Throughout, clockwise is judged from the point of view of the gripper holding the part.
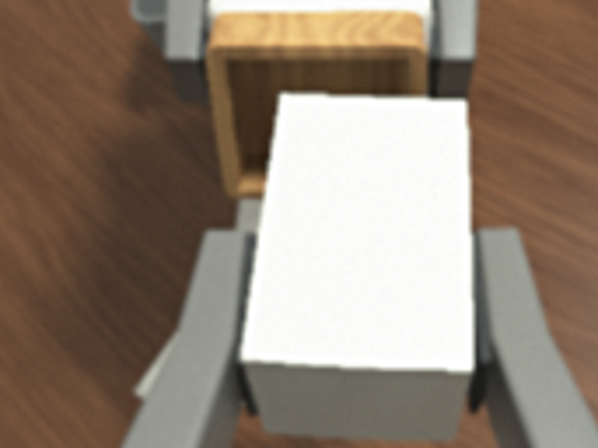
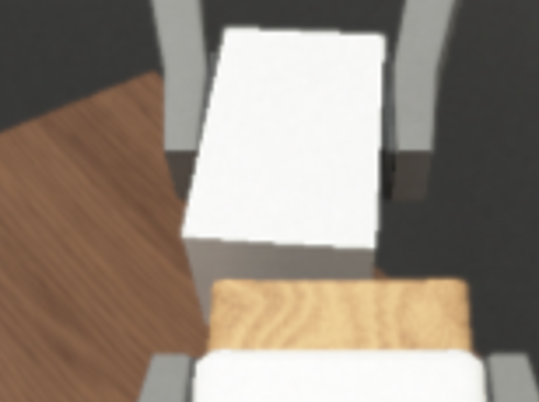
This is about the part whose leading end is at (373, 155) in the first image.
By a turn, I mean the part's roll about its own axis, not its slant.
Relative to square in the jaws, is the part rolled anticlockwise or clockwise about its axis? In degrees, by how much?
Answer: Anticlockwise, 0.3 degrees
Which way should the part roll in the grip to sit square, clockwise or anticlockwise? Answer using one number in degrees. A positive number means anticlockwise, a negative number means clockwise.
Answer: -0.3
